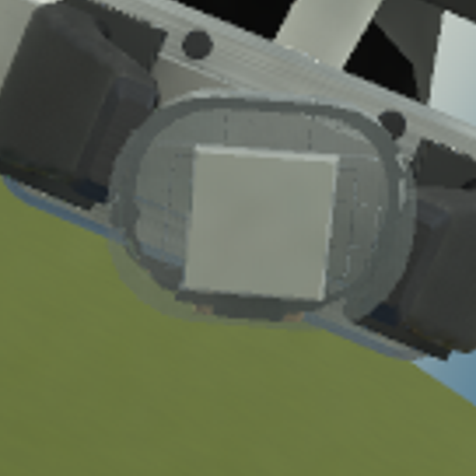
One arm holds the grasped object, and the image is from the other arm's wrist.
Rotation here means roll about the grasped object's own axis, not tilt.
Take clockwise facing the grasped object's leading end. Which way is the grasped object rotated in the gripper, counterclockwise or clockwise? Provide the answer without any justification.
Counterclockwise

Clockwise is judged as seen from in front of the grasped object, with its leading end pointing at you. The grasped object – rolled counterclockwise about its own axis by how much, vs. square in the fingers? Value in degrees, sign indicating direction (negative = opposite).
18

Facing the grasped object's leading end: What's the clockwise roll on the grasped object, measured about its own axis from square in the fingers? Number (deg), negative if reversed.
-18

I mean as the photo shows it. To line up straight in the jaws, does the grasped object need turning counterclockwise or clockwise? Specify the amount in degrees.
Clockwise, 18°
